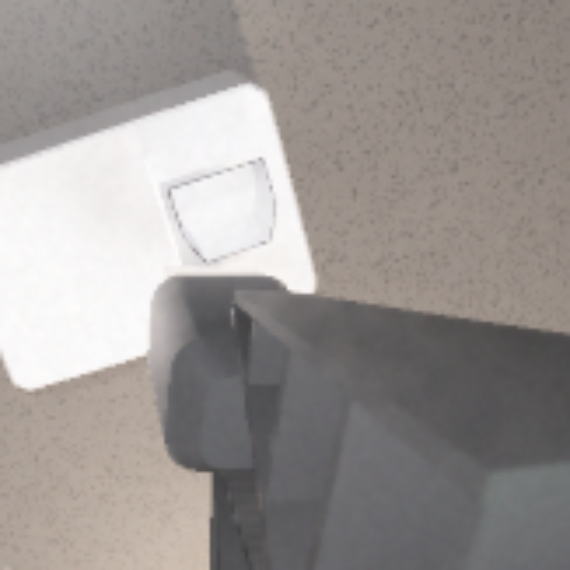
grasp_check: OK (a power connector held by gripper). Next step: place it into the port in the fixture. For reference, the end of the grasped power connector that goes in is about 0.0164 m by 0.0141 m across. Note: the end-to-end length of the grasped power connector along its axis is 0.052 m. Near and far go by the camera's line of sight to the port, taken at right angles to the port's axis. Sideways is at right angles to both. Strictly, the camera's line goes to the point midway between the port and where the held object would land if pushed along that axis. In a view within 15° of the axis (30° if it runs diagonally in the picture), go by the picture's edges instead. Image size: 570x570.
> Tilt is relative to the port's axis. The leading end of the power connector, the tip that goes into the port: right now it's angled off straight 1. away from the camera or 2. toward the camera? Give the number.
1
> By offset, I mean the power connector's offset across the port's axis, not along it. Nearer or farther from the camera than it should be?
farther
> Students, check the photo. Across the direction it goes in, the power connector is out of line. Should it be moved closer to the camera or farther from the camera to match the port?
Closer
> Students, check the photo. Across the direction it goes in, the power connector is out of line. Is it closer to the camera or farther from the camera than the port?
Farther
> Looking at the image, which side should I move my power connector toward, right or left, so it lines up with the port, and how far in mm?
Right, 10.9 mm
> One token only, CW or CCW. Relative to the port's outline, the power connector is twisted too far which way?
CW
